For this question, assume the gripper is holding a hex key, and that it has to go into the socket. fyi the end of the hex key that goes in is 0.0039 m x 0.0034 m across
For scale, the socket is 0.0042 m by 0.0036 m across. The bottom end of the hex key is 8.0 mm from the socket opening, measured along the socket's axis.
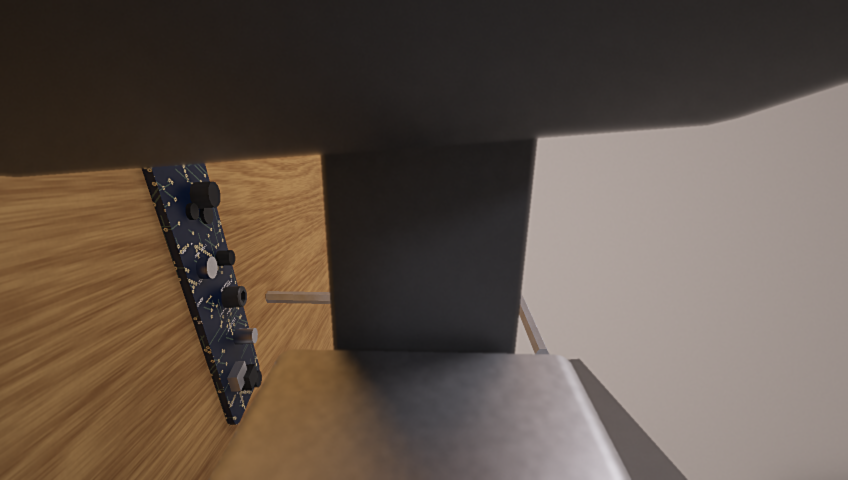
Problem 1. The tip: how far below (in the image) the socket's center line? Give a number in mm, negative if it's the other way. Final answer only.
+0.7

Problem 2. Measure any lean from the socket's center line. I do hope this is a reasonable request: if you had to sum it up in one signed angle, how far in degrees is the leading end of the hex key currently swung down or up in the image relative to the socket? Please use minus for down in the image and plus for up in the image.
+5°

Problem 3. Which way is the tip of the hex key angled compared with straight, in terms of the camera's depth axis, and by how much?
Away from the camera, 2°

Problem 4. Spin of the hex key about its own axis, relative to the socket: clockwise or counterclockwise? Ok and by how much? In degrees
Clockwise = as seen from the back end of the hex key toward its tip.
Can't tell exactly from this view: probably between 35 deg clockwise and 5 deg counterclockwise. I'd look again from closer, or from another side.
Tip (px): (267, 296)
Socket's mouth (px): (243, 296)
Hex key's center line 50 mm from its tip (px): (416, 299)
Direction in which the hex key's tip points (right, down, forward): [-1.00, -0.02, 0.01]
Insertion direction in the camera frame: [-1.00, 0.06, -0.03]
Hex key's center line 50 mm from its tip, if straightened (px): (416, 287)
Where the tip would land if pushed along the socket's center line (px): (242, 298)
